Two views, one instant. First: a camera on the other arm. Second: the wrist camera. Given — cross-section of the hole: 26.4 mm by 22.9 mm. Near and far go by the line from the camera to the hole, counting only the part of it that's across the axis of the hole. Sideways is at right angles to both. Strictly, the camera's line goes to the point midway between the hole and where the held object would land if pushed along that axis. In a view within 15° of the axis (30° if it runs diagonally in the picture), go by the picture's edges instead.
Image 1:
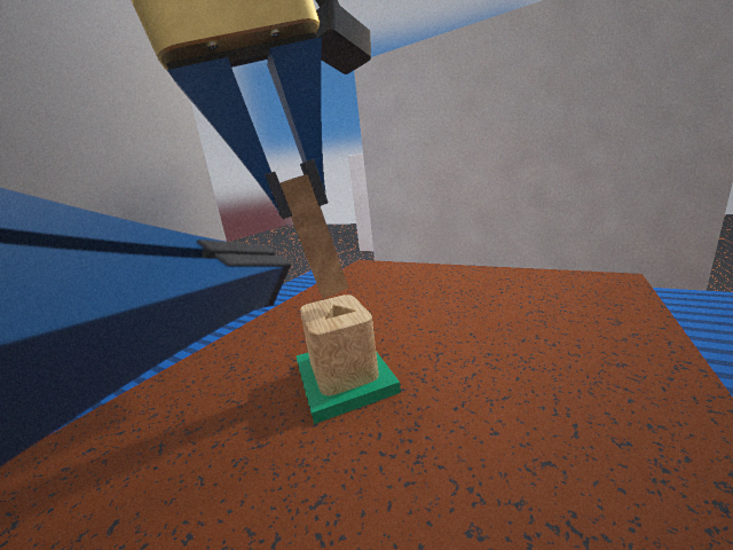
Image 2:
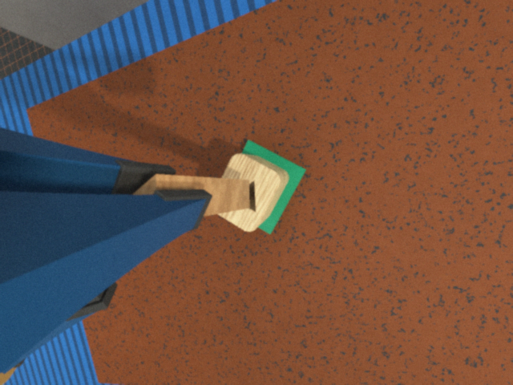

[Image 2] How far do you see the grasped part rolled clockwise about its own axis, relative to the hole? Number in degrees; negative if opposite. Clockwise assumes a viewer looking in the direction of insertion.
0
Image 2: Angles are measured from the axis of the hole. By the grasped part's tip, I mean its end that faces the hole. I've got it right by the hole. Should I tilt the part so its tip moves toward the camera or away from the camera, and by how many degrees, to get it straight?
Tip away from the camera, 7°
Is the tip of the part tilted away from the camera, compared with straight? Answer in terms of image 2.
No
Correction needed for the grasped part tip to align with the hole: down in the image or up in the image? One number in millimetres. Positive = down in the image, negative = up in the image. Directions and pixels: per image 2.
3
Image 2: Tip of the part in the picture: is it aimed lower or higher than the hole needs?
lower
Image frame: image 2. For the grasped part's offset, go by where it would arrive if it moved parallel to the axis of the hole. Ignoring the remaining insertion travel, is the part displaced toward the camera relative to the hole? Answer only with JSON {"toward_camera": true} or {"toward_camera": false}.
{"toward_camera": true}
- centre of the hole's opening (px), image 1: (338, 311)
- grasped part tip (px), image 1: (333, 290)
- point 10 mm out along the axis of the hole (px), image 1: (336, 299)
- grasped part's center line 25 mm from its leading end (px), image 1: (323, 261)
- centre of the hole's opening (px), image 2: (245, 196)
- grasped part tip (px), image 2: (242, 194)
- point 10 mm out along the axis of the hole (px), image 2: (241, 198)
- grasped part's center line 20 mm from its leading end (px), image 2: (228, 194)
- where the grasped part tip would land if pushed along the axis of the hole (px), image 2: (248, 191)
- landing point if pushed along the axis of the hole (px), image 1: (336, 309)
